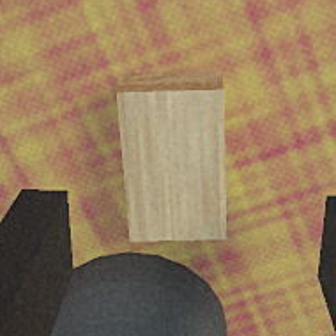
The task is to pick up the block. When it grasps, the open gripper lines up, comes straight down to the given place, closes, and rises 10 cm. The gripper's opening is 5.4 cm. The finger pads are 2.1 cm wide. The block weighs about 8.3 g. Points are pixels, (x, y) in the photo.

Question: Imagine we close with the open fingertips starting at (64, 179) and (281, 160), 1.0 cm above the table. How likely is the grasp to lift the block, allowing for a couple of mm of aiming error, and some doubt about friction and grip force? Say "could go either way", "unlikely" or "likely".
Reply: could go either way
